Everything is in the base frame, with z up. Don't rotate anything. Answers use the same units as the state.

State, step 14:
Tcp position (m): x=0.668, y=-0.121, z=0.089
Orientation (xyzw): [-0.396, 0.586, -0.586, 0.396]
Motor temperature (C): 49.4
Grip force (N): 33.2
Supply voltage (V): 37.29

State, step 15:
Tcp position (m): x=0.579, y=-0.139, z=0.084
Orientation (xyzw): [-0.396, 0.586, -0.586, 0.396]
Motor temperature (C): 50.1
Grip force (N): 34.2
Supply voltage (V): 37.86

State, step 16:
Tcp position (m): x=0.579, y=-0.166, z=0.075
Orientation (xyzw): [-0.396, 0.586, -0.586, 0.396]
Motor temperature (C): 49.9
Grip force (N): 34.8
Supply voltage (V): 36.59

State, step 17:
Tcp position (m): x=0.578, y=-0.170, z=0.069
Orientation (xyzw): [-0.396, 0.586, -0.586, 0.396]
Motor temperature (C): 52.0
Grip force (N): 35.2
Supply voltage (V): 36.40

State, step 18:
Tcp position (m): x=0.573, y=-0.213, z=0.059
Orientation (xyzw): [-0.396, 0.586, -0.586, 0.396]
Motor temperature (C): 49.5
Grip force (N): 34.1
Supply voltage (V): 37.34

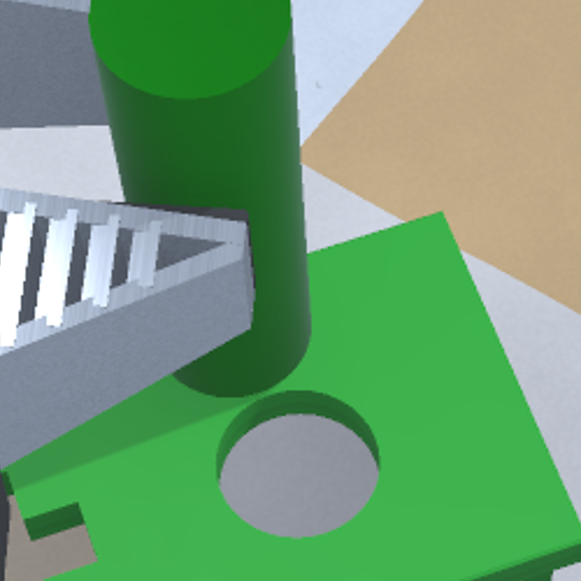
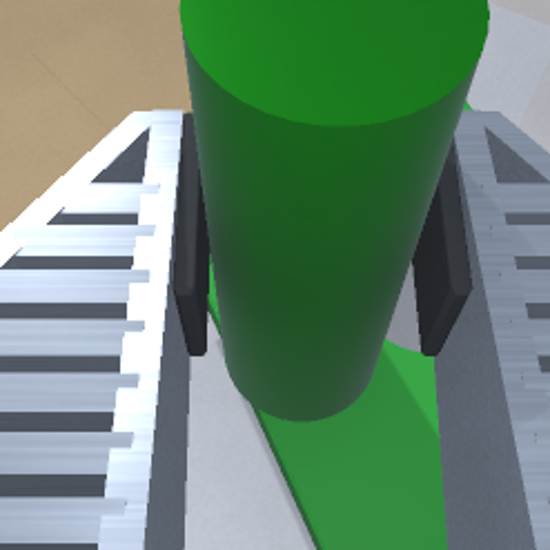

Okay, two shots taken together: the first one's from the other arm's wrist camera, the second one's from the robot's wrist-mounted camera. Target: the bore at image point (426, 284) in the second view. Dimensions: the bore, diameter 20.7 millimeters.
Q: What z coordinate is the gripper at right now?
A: 0.059

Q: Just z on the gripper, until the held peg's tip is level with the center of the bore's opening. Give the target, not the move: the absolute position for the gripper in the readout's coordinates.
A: x=0.573, y=-0.213, z=0.057

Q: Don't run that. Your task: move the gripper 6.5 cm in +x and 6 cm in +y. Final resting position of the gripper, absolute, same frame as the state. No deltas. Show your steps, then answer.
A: Now at x=0.573, y=-0.213, z=0.059
Move by x=0.065, y=0.060, z=0.000
x: 0.573 + 0.065 = 0.638
y: -0.213 + 0.060 = -0.153
z: 0.059 + 0.000 = 0.059
Answer: x=0.638, y=-0.153, z=0.059

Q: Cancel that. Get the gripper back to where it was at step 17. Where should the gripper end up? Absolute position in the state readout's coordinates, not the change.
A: x=0.578, y=-0.170, z=0.069
